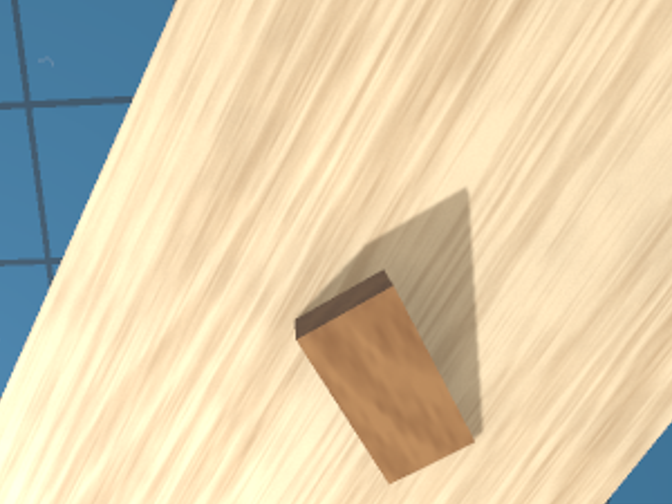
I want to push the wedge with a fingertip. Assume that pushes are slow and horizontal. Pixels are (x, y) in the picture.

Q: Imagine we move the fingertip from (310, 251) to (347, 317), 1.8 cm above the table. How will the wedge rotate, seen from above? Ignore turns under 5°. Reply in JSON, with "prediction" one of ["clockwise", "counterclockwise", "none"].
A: {"prediction": "none"}
